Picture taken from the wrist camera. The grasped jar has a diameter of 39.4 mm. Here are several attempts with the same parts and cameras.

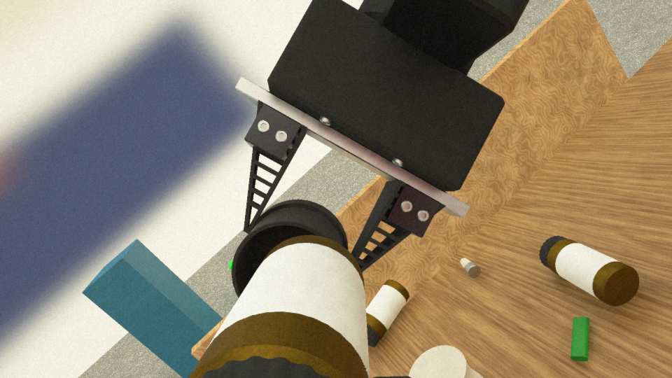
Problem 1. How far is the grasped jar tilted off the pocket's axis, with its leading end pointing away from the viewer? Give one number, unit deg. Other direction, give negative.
0
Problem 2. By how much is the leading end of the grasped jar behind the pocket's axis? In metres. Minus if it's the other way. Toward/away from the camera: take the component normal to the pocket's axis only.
-0.0041
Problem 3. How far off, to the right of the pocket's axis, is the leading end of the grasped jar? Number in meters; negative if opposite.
+0.0099
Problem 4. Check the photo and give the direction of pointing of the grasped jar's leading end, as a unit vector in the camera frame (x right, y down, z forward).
[0.04, -0.17, 0.98]

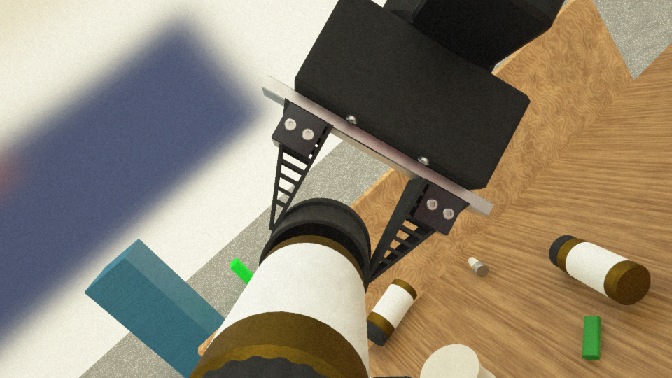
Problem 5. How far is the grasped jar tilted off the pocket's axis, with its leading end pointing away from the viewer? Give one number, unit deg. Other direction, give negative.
0
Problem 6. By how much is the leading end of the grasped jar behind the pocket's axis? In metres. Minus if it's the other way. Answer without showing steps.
0.0000
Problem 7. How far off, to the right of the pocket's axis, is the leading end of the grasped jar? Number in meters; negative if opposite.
0.0000
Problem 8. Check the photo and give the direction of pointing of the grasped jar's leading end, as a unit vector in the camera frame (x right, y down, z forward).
[0.04, -0.17, 0.98]

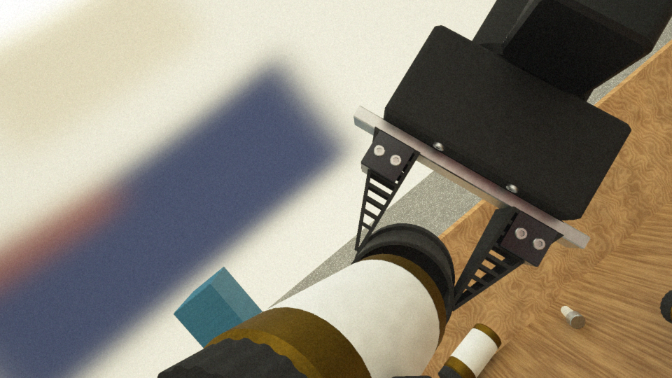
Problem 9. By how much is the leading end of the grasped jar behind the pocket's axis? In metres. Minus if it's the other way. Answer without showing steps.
-0.0023
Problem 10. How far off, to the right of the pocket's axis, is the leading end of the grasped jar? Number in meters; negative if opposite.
-0.0007
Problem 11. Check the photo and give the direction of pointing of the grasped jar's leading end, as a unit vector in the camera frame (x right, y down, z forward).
[0.47, -0.06, 0.88]
